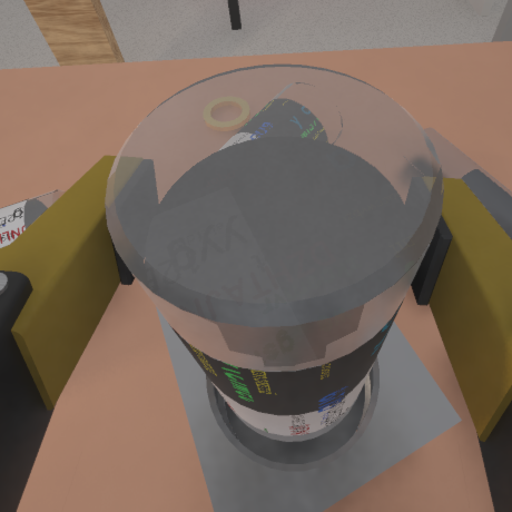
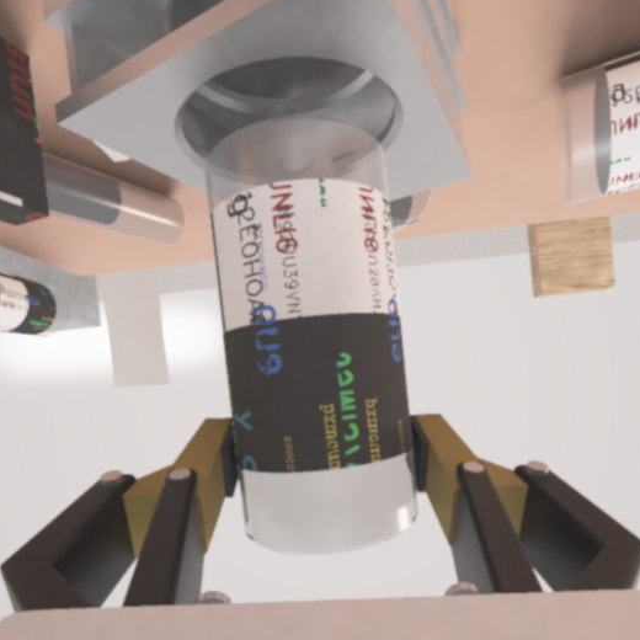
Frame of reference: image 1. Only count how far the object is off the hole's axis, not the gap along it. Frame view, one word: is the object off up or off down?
up
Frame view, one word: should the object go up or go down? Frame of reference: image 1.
down
